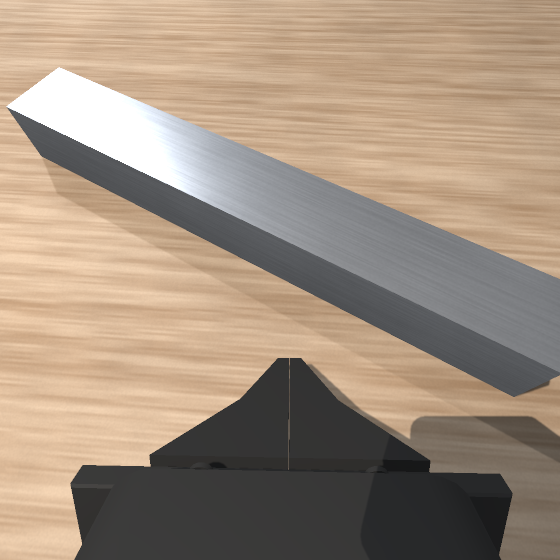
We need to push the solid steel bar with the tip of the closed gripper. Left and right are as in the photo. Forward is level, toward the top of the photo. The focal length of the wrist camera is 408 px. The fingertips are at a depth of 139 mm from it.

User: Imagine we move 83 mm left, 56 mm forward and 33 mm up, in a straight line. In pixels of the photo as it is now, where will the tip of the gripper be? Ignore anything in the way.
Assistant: (43, 179)

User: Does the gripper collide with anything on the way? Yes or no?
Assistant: No

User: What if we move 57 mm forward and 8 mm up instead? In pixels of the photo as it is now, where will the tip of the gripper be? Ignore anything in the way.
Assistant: (287, 220)
